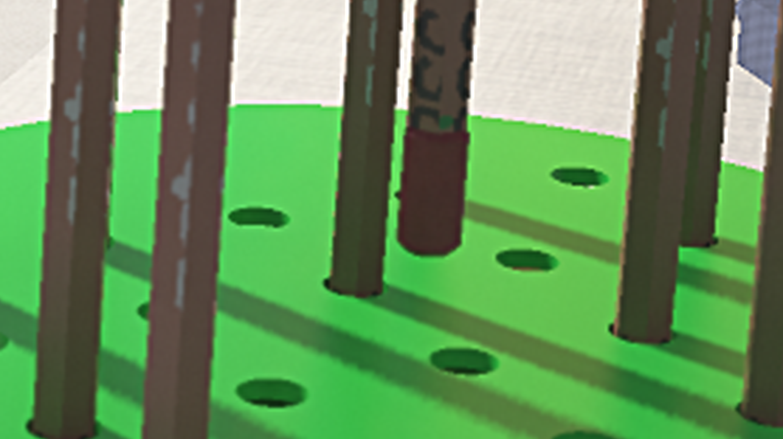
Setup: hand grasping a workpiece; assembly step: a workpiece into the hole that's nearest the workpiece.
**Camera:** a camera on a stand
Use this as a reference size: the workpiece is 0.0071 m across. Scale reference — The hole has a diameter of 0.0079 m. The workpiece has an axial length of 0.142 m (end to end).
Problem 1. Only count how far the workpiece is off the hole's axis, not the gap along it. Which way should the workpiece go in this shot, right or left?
It should go right.

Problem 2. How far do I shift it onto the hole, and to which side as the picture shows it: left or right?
5 mm to the right

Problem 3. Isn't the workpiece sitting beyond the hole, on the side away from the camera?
No

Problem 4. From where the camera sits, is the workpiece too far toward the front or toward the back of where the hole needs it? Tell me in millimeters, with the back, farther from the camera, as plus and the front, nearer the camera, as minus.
-5 mm
